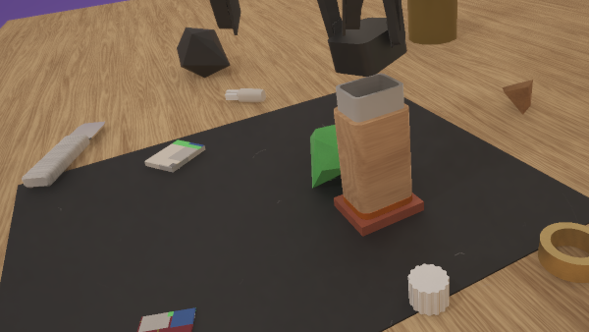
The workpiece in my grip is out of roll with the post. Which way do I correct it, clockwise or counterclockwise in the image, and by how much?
Clockwise, by 21°.
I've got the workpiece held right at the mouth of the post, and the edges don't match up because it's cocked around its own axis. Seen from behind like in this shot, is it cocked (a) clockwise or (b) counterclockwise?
b
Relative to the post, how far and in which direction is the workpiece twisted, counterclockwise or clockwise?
It's twisted 21° counterclockwise.
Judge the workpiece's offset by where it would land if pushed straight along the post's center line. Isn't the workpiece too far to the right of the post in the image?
Yes
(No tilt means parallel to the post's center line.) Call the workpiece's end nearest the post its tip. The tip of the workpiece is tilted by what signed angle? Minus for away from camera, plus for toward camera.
-2°
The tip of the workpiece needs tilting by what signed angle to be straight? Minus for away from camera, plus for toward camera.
+2°
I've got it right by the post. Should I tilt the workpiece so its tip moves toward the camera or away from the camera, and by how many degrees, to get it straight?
Tip toward the camera, 2°
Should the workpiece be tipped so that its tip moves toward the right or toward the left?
Its tip should move toward the left.
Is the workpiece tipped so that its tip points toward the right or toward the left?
Its tip points toward the right.
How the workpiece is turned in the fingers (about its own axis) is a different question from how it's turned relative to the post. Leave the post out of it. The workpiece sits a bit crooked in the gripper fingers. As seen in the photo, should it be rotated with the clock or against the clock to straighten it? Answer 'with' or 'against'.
against
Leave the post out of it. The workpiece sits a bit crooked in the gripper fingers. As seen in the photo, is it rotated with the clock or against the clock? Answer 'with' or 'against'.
with
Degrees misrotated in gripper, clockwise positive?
+13°
